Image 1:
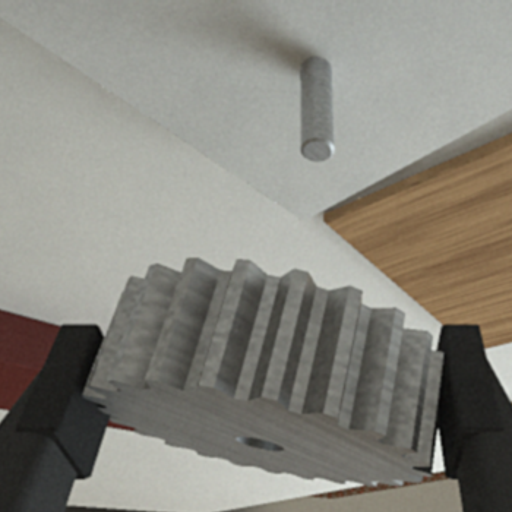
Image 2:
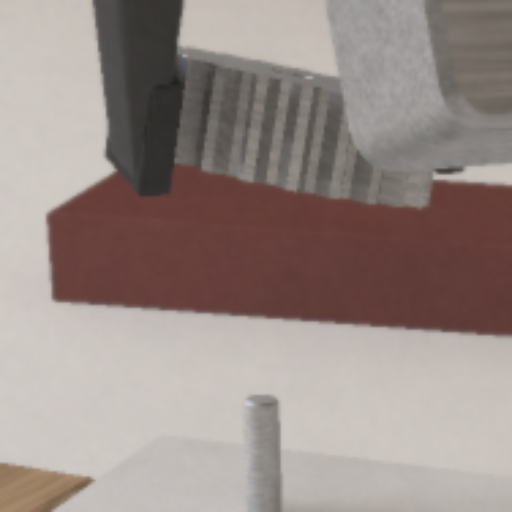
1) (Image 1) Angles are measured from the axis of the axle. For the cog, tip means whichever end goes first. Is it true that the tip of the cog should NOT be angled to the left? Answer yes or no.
no
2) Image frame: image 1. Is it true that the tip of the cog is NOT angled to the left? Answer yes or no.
yes
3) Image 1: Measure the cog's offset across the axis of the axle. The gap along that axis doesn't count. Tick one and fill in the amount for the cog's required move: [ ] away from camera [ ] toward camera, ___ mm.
Toward camera, 2.6 mm
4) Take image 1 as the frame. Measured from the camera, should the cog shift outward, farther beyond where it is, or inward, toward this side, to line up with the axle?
Inward
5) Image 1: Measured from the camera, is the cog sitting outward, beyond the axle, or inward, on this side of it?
Outward
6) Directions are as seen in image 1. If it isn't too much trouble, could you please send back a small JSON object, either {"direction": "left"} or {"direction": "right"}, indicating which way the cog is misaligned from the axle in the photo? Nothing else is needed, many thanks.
{"direction": "left"}
